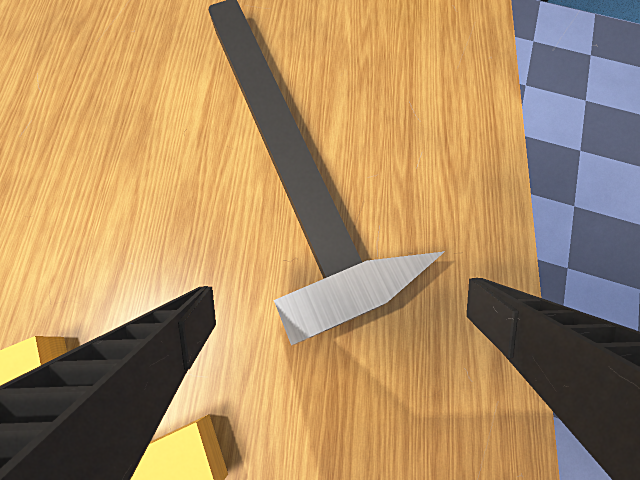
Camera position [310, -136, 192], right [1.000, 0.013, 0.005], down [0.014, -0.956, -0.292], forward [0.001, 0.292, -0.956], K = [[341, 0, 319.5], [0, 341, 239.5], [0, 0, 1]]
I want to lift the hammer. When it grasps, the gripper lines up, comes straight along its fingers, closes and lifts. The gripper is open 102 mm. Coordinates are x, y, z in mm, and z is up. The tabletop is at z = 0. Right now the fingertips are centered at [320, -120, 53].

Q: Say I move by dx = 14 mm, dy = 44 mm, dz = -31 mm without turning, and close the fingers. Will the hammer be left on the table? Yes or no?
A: Yes

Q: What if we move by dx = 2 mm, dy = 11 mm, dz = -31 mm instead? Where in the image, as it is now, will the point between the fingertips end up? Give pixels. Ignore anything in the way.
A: [340, 286]

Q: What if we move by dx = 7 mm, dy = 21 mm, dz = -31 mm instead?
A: [351, 267]

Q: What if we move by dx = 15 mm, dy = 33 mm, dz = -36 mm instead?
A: [364, 246]

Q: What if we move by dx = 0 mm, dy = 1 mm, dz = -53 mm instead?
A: [335, 310]

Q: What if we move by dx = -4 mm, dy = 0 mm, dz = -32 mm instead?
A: [330, 309]

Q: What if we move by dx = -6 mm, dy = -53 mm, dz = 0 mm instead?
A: [324, 449]

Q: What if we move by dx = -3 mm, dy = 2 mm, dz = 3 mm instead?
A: [334, 295]
